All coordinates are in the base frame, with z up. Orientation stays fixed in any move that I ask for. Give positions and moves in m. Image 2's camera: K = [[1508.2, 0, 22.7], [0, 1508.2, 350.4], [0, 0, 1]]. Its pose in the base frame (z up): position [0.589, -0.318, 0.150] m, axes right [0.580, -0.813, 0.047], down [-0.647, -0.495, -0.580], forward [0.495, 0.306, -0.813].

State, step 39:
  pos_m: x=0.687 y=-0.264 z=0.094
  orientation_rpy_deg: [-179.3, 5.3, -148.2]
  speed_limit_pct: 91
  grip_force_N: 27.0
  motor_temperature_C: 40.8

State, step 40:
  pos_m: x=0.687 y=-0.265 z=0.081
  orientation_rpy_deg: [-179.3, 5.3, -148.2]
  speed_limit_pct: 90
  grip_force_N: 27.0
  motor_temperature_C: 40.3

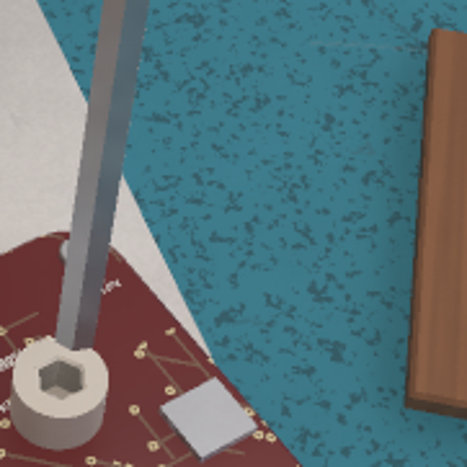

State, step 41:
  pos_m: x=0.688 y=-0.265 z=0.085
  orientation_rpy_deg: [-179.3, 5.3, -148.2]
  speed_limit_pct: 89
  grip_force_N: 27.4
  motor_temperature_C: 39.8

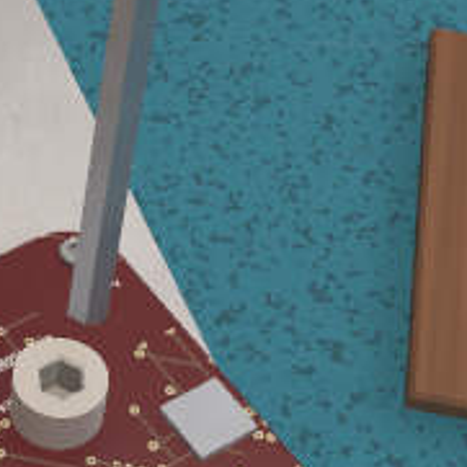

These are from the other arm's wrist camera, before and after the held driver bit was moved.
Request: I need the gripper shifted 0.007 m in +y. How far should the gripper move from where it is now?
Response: x=0.000 y=0.007 z=0.000
